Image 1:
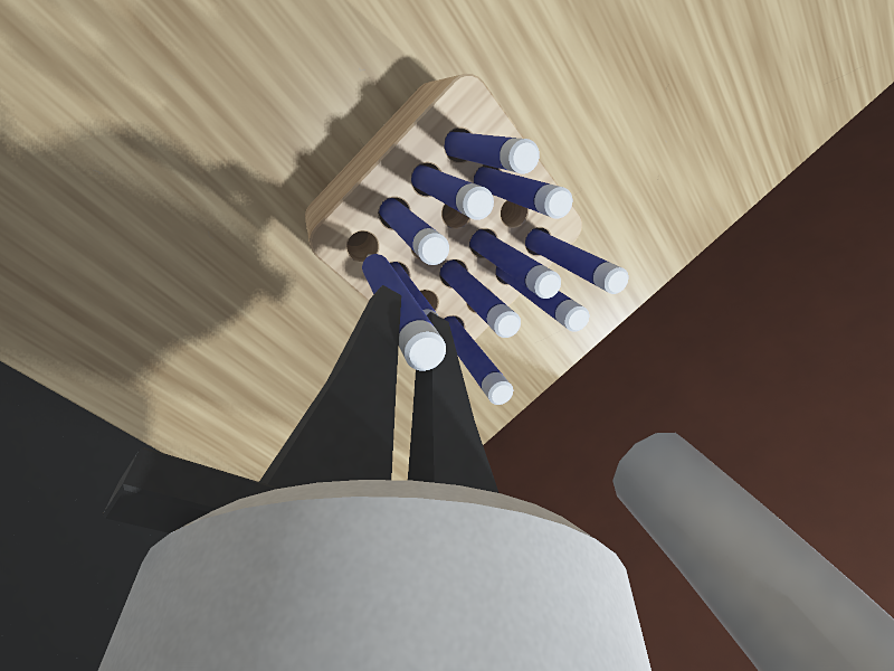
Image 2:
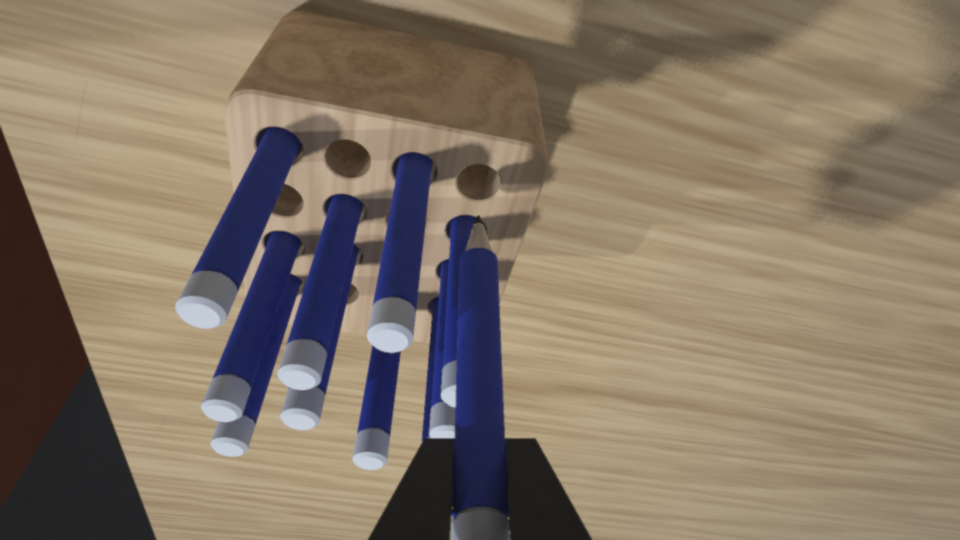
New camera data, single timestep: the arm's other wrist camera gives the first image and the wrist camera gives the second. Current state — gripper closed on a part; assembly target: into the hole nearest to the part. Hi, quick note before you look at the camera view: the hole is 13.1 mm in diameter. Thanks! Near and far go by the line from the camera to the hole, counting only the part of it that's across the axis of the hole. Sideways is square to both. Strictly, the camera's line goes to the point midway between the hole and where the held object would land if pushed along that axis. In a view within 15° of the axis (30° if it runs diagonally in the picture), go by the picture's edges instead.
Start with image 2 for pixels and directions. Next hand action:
It's lined up and straight, so slide it straight in.
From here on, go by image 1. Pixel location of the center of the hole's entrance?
(362, 246)
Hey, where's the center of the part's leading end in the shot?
(368, 255)
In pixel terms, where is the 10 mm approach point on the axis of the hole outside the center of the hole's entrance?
(366, 252)
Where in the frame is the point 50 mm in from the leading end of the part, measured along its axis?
(392, 296)
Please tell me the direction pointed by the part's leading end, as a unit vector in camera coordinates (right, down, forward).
[-0.29, -0.39, 0.87]
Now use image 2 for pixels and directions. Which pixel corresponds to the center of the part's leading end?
(478, 216)
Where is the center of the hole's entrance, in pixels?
(478, 183)
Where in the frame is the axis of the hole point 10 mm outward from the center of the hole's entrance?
(478, 204)
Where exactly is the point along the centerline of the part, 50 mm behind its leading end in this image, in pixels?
(479, 365)
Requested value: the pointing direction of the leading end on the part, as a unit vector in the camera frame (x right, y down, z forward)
[-0.01, -0.71, 0.71]
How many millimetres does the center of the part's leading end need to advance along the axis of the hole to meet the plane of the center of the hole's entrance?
14.9 mm
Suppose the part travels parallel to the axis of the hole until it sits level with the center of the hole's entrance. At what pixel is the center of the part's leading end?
(478, 184)
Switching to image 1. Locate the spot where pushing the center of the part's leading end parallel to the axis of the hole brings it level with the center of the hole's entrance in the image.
(363, 246)
